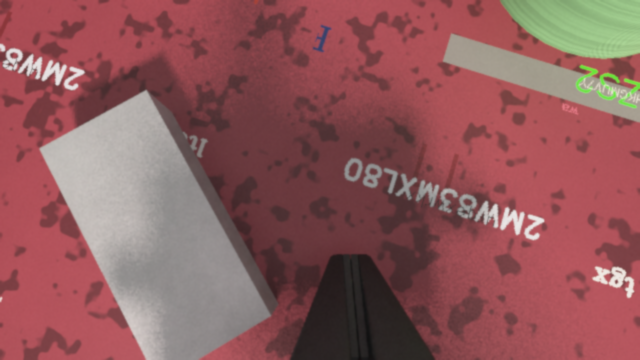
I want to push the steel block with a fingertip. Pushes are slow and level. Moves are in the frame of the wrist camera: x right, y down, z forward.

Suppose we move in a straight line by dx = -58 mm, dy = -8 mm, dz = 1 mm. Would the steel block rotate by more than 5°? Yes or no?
Yes
